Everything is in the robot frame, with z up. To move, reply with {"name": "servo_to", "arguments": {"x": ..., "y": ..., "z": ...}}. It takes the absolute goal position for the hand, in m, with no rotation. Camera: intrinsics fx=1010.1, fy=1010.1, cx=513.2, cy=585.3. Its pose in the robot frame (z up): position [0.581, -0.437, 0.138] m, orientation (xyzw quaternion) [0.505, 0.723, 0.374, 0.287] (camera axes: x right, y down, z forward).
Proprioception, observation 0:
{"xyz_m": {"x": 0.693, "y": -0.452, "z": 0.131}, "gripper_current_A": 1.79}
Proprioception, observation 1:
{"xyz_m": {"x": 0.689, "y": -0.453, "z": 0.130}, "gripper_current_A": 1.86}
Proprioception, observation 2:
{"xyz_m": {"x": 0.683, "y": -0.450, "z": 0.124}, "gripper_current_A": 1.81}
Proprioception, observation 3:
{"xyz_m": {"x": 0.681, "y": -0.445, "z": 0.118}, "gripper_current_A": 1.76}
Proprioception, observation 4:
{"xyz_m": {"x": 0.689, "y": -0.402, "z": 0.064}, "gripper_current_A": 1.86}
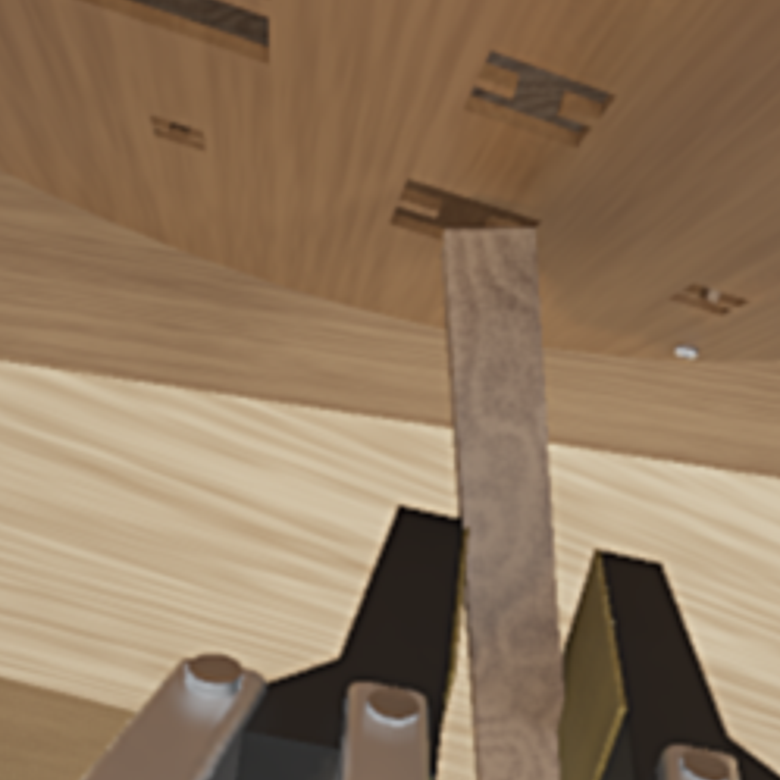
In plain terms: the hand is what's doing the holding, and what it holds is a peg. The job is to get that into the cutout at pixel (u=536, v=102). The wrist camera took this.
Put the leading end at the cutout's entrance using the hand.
{"name": "servo_to", "arguments": {"x": 0.662, "y": -0.404, "z": 0.076}}

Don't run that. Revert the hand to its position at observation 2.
{"name": "servo_to", "arguments": {"x": 0.683, "y": -0.450, "z": 0.124}}
